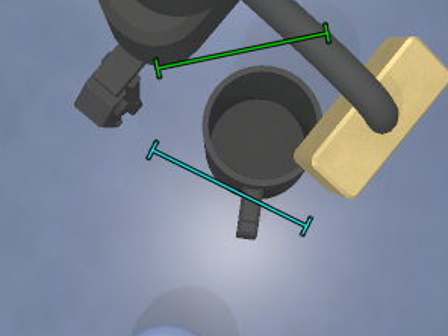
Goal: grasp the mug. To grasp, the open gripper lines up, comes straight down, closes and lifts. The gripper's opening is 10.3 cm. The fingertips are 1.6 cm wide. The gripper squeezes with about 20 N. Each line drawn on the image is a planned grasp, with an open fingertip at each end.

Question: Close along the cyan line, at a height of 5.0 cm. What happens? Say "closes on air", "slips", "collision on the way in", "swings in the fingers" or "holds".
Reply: holds
